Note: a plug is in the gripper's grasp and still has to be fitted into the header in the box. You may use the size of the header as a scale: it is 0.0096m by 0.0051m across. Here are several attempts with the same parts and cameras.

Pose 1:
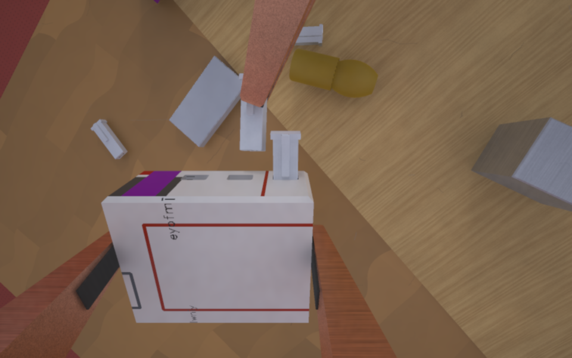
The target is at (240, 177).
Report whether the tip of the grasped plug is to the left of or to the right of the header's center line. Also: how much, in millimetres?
right, 5.2 mm
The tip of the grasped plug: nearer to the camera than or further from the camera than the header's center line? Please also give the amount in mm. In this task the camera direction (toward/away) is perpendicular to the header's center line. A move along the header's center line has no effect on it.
further, 3.6 mm
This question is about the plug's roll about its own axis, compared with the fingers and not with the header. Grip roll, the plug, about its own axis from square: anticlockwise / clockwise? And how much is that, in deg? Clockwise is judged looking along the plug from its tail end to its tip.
clockwise, 17°
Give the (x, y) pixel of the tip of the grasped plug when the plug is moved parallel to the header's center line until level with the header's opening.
(253, 173)
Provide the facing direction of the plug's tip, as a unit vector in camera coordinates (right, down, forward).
[-0.03, 1.00, 0.04]

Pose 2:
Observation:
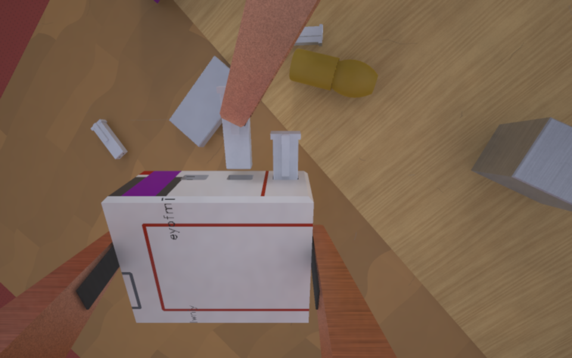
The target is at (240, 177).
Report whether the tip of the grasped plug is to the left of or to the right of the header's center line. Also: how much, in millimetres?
0.0 mm
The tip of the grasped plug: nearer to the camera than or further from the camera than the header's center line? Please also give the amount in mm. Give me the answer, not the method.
0.0 mm
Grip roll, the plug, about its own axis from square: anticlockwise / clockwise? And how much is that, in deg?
0°
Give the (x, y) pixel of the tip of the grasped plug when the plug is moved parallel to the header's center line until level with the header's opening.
(240, 177)
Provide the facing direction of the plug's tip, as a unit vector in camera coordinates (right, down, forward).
[0.00, 0.93, 0.38]

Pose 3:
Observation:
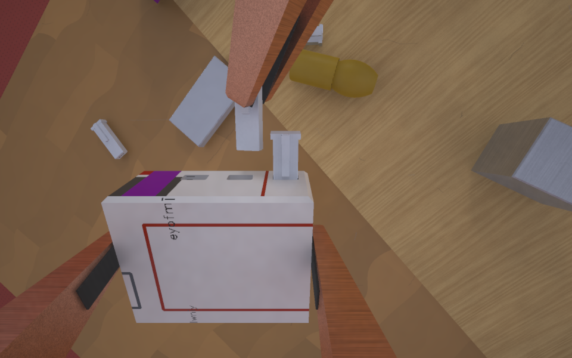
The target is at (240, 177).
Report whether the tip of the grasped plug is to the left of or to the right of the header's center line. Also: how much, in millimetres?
right, 4.1 mm
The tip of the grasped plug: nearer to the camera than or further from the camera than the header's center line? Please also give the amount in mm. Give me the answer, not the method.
further, 1.6 mm
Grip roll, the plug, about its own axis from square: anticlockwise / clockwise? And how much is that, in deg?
anticlockwise, 10°
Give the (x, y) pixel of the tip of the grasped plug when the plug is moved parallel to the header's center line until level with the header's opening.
(251, 175)
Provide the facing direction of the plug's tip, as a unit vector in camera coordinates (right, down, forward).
[-0.01, 0.97, 0.23]

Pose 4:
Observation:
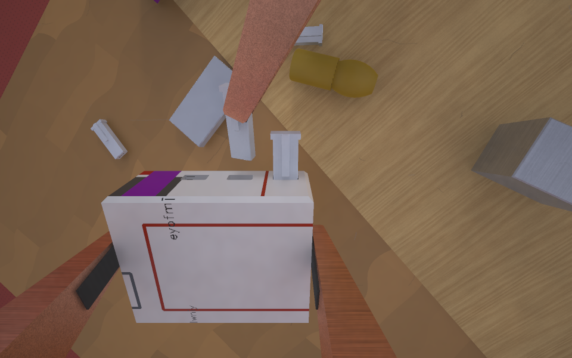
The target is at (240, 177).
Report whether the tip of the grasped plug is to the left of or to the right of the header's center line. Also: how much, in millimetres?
right, 1.8 mm
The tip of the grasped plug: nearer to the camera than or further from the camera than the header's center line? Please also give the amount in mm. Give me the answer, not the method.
further, 10.3 mm
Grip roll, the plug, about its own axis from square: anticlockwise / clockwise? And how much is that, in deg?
clockwise, 19°
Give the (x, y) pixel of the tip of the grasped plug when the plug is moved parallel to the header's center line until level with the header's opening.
(244, 167)
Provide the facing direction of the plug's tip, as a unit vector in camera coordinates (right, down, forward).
[0.01, 0.83, 0.55]

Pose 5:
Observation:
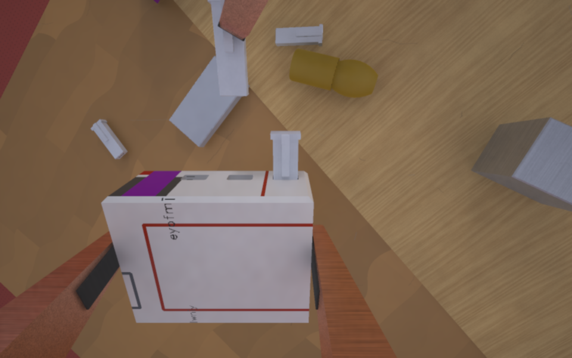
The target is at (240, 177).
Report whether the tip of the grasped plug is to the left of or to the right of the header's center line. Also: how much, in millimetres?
0.0 mm
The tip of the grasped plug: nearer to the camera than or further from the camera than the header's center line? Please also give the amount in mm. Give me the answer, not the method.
0.0 mm
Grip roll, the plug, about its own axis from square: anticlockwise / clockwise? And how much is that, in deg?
clockwise, 18°
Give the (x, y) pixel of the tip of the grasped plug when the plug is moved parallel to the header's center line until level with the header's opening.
(240, 177)
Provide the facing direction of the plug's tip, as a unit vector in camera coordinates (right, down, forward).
[0.01, 0.93, 0.38]

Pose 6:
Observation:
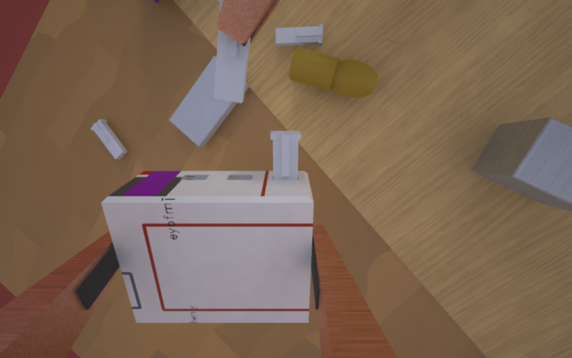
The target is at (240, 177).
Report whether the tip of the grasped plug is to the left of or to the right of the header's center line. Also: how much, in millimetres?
left, 2.0 mm
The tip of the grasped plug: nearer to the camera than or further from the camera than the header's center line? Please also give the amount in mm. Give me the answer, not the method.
nearer, 3.4 mm
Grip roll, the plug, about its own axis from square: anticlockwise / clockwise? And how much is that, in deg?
0°
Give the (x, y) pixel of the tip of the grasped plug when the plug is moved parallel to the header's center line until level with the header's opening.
(235, 180)
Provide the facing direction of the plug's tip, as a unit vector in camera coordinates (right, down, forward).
[-0.17, 0.91, 0.38]
